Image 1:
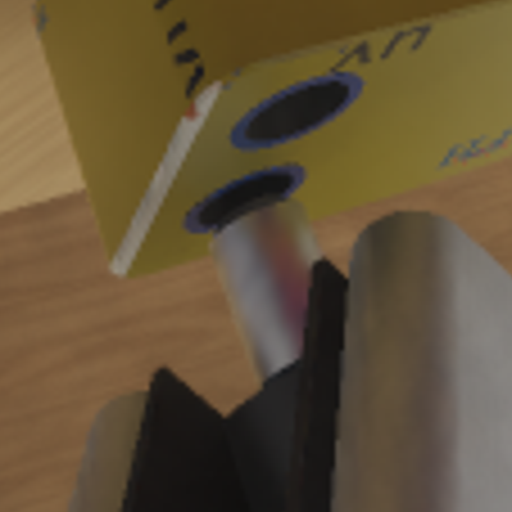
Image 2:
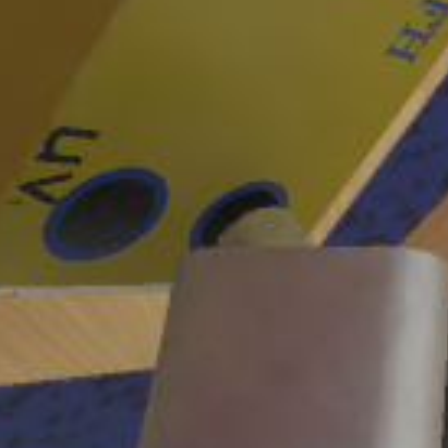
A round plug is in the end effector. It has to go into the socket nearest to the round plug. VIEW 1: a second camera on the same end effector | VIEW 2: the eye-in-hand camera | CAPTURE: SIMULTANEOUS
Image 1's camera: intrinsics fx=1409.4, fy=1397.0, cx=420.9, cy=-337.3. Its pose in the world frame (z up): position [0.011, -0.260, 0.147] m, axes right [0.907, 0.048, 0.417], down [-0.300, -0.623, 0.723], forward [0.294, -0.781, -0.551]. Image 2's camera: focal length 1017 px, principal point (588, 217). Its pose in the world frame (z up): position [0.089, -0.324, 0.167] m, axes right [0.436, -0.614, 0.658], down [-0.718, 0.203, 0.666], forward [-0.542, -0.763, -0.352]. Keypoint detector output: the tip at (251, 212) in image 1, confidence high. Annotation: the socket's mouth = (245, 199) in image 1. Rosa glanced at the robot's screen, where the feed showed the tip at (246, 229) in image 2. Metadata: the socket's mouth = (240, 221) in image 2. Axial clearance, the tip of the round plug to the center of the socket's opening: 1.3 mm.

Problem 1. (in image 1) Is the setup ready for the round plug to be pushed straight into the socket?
Yes. It's lined up and straight, so slide it straight in.
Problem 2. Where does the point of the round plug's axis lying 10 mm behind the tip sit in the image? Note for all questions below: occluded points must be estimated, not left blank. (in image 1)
(296, 331)
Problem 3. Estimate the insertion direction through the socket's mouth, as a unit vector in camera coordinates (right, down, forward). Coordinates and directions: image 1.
[-0.42, -0.72, 0.55]
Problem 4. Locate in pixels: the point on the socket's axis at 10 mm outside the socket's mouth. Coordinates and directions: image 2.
(296, 290)
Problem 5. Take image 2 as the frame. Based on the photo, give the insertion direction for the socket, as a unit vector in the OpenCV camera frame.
[-0.66, -0.67, 0.35]
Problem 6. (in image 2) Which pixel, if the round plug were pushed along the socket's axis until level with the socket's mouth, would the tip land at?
(239, 221)
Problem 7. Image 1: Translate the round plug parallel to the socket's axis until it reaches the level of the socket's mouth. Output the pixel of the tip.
(246, 198)
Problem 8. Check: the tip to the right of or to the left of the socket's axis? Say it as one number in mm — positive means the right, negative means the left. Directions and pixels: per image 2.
0.0
